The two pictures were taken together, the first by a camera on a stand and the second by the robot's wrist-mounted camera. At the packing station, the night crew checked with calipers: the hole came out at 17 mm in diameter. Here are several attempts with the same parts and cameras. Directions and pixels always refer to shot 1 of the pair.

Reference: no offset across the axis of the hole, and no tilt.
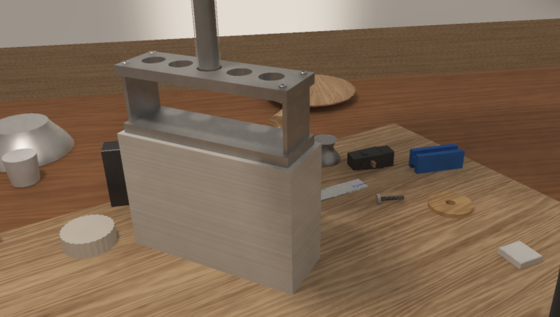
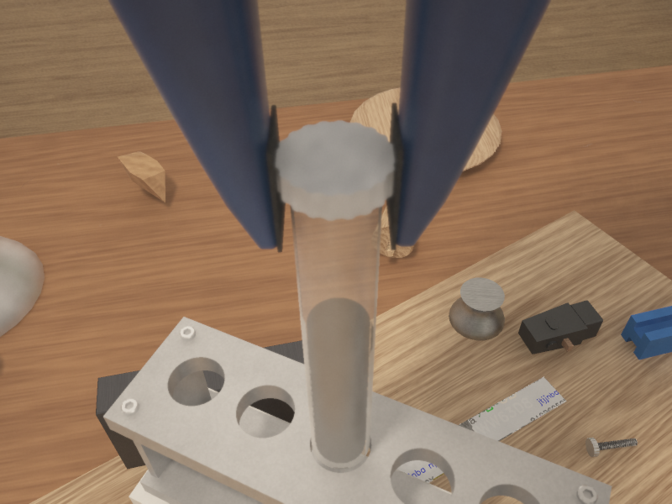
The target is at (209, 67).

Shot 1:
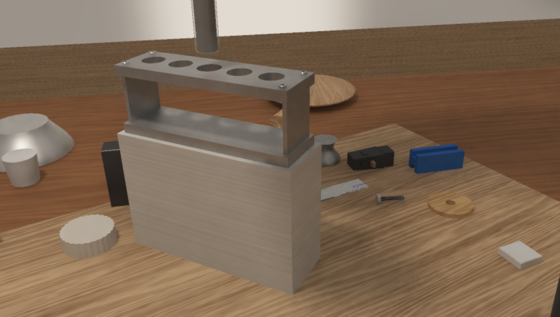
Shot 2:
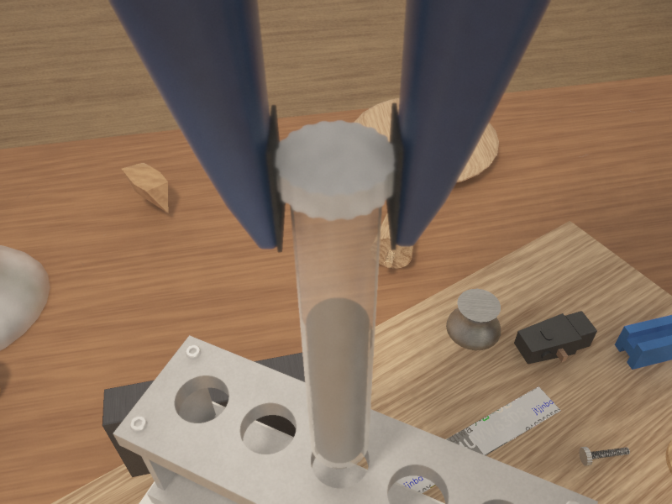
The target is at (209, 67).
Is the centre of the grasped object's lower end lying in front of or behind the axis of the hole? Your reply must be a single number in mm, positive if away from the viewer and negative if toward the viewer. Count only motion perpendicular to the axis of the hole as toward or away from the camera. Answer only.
-0.5
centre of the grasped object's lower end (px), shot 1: (207, 51)
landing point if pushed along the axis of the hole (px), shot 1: (209, 67)

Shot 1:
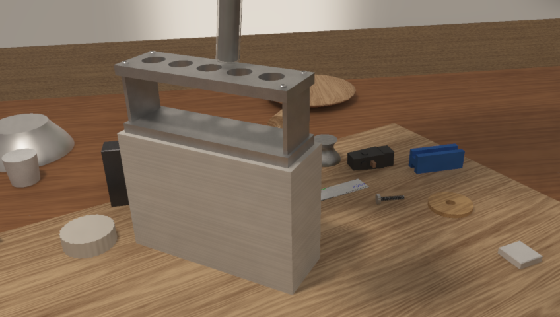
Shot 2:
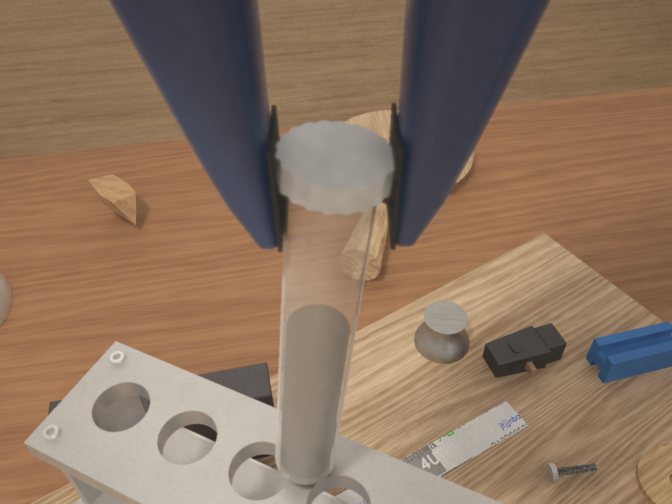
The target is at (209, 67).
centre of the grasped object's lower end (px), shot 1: (227, 61)
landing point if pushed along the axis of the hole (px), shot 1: (228, 67)

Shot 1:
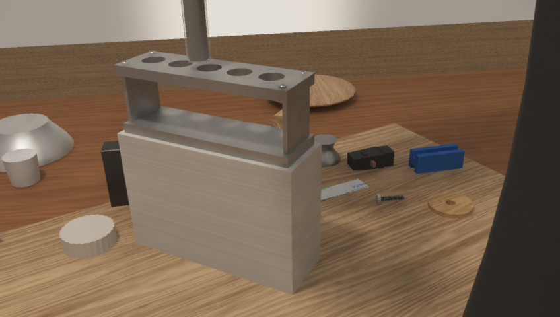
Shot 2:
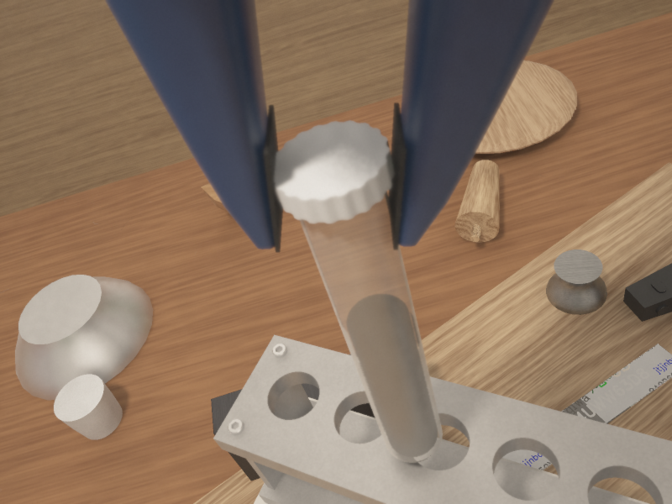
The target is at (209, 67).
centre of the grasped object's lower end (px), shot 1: (199, 60)
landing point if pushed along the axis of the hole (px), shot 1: (199, 68)
